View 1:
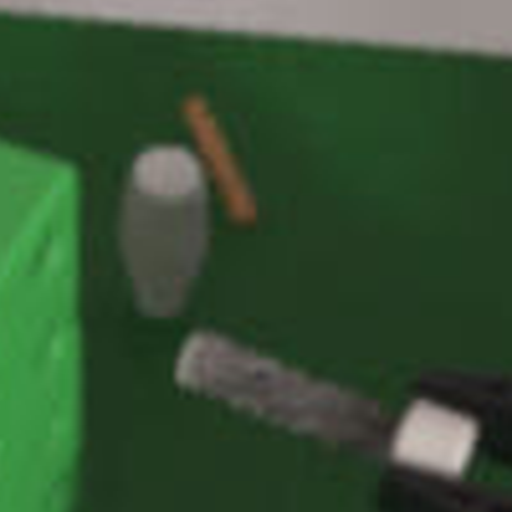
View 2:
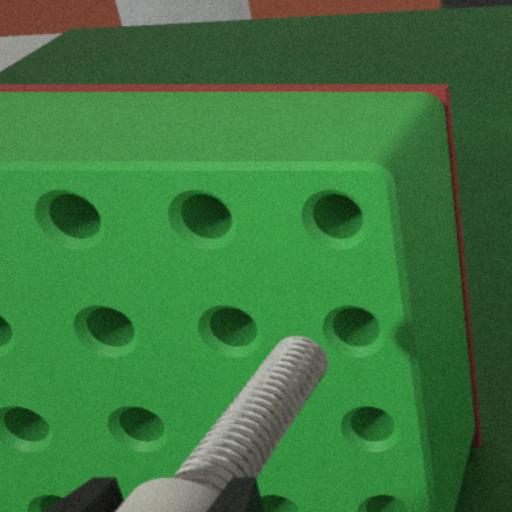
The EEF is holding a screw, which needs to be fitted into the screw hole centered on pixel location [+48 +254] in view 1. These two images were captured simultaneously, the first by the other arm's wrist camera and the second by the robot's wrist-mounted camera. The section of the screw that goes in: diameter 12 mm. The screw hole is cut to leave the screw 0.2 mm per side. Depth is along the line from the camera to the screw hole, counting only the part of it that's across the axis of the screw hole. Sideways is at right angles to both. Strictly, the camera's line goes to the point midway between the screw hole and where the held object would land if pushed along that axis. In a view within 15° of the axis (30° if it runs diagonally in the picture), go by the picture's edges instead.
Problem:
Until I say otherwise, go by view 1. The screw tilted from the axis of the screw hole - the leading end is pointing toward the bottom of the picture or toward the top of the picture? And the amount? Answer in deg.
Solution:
up, 2 degrees
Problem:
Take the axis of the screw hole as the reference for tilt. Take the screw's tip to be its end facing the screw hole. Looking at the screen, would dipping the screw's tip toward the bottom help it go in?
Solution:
Yes
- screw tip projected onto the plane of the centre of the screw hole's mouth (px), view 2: [349, 282]
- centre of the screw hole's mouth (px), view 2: [335, 220]
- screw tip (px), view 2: [302, 357]
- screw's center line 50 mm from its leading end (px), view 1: [425, 453]
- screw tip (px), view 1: [189, 356]
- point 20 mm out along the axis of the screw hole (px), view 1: [138, 287]
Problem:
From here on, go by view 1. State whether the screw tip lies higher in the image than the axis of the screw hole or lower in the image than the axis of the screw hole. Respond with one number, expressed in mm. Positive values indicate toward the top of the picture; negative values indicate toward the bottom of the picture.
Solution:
-9
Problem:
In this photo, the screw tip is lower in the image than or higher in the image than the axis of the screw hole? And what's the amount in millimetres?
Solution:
lower, 9 mm
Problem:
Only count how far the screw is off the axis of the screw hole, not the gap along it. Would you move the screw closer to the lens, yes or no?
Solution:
Yes
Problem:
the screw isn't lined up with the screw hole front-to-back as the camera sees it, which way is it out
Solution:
back, away from the camera
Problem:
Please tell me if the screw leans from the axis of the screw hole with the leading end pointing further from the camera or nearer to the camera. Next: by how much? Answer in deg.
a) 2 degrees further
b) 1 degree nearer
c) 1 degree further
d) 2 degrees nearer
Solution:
a
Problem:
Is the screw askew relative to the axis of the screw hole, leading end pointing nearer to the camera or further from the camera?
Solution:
further
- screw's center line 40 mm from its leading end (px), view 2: [201, 498]
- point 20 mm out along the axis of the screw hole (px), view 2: [304, 259]
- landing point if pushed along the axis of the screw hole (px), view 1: [52, 304]
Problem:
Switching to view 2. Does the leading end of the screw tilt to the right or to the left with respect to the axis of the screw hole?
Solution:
right
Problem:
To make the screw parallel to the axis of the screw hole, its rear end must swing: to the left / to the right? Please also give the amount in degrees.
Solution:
right, 3 degrees
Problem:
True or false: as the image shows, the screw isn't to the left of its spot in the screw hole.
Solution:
True
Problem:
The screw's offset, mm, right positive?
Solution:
11 mm
